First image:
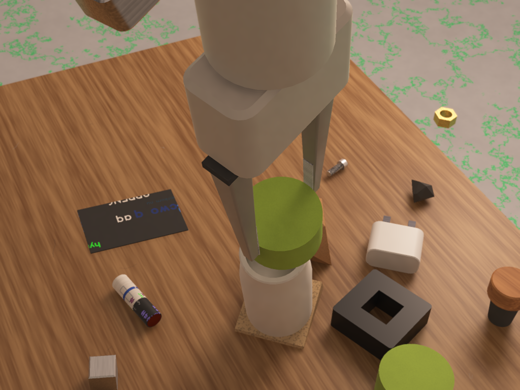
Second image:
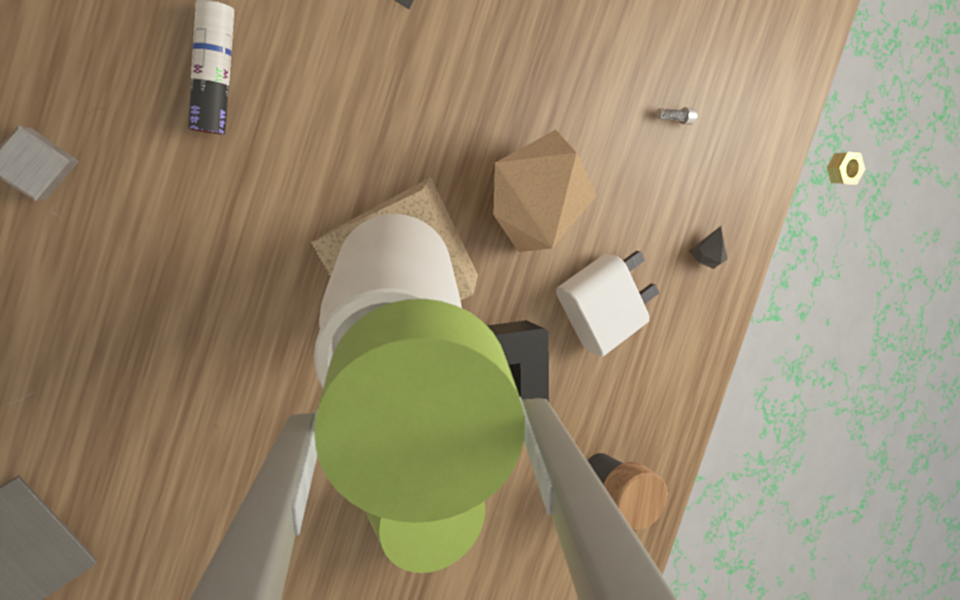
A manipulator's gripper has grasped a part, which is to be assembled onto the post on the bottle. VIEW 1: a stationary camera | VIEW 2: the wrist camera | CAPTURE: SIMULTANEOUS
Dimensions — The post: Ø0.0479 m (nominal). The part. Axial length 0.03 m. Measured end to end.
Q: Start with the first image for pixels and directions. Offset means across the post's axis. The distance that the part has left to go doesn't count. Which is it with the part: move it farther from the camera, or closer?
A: Move it closer to the camera, 5.7 mm.
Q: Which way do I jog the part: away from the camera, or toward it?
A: toward
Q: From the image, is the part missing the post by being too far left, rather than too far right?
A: No
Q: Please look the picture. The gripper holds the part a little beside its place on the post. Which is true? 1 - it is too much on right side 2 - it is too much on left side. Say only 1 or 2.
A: 1
